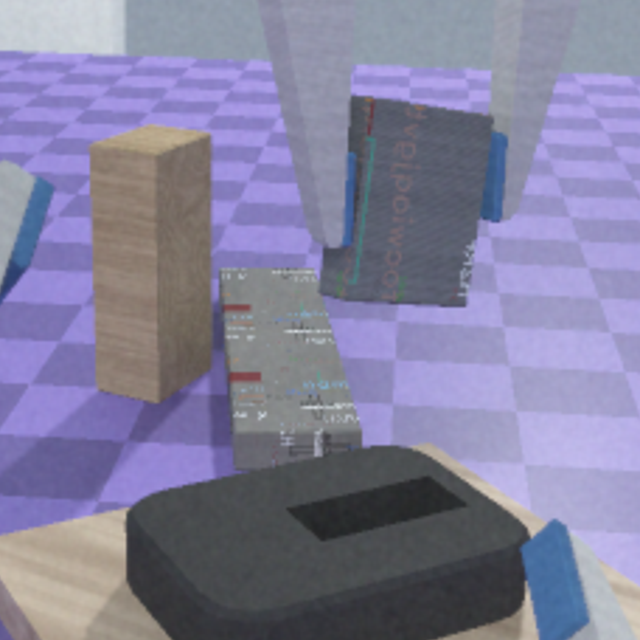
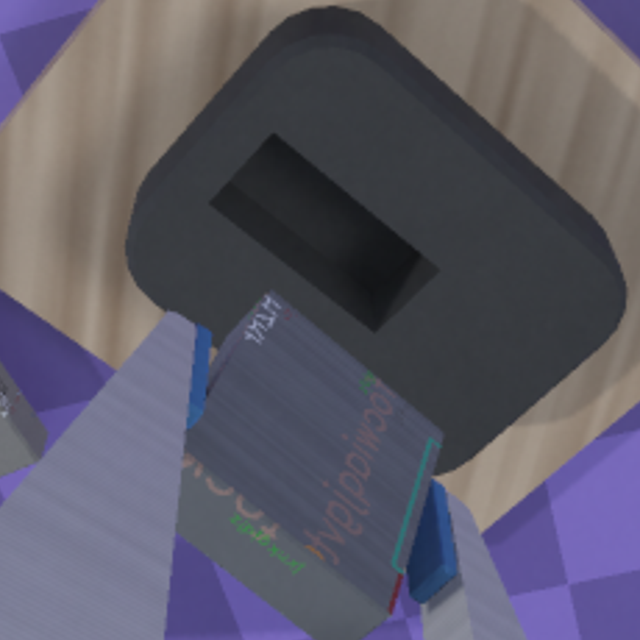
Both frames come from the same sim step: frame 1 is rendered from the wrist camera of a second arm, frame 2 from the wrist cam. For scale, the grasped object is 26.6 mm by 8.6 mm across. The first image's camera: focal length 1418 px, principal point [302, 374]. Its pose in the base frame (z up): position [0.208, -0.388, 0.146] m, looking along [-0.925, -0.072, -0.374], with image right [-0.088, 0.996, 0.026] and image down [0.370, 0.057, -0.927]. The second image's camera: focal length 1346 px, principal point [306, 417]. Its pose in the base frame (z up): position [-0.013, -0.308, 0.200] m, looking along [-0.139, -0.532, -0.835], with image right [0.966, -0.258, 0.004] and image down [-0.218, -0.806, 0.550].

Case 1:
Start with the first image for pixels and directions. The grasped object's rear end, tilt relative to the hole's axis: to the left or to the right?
Right
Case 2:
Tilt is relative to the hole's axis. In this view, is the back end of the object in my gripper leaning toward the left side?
No
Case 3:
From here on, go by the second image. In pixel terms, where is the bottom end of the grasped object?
[336, 382]
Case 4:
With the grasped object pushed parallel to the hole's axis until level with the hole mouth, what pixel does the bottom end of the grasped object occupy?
[330, 231]
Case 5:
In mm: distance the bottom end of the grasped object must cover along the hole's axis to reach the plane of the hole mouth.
41 mm
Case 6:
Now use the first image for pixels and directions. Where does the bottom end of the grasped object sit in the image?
[393, 301]
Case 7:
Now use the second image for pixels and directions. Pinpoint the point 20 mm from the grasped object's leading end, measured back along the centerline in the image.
[295, 476]
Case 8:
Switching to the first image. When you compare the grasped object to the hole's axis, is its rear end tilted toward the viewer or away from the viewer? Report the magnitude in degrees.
13.0 deg away
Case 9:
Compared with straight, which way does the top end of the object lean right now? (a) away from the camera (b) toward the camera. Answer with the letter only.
a
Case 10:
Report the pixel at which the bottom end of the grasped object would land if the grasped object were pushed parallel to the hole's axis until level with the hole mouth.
[382, 509]
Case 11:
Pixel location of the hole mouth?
[378, 507]
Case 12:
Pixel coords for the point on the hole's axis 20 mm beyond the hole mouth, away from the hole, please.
[383, 409]
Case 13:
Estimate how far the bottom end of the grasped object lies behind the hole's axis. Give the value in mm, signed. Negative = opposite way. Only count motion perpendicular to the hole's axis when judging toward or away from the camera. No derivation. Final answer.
-1
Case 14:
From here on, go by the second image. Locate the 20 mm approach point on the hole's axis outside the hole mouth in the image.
[328, 304]
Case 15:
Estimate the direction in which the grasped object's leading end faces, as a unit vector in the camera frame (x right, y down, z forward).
[0.24, -0.52, 0.82]
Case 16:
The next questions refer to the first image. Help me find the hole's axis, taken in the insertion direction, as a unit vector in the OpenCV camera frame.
[-0.03, 0.93, 0.37]
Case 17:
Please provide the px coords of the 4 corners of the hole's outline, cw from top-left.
[284, 508], [428, 475], [470, 505], [322, 541]
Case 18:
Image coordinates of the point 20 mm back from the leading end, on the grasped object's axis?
[408, 187]
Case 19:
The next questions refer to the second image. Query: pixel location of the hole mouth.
[326, 237]
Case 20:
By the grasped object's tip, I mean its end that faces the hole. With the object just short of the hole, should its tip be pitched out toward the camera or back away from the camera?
Out toward the camera
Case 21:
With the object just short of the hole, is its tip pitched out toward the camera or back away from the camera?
Back away from the camera
